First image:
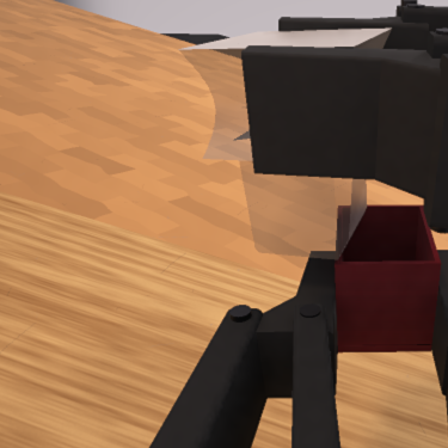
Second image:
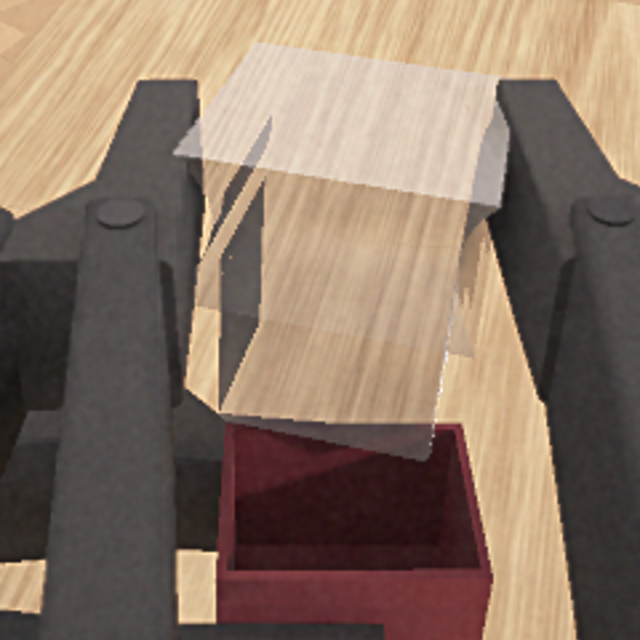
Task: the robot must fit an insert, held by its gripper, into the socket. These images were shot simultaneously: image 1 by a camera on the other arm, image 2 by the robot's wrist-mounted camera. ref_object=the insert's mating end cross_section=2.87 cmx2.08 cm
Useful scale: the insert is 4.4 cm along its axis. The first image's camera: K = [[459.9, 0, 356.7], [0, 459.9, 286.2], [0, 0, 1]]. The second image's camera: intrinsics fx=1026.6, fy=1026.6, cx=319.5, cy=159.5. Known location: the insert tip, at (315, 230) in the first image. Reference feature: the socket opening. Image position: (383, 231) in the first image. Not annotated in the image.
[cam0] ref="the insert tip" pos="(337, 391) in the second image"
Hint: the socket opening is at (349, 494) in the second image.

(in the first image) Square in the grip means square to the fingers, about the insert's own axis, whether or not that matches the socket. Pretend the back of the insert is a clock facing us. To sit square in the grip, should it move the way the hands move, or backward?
It should move backward, 15°.
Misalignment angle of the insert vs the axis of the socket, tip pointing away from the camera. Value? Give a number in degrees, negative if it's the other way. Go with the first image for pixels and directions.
-1
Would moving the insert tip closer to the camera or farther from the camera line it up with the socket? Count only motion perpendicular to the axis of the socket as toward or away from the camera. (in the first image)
farther
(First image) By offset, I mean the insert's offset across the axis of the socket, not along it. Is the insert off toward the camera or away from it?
toward
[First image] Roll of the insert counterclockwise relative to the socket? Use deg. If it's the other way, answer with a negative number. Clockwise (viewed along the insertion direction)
-15
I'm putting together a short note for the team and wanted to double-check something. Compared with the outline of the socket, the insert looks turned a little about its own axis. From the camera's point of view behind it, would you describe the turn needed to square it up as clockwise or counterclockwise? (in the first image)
Counterclockwise
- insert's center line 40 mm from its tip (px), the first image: (299, 60)
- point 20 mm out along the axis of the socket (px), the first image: (386, 156)
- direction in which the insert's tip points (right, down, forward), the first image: [0.04, 0.84, 0.55]
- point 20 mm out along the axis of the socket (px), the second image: (357, 378)
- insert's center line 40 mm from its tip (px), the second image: (358, 144)
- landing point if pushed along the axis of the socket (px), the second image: (337, 395)
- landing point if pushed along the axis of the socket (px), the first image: (316, 233)
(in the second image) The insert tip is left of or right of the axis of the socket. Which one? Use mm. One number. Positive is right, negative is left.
-2.5
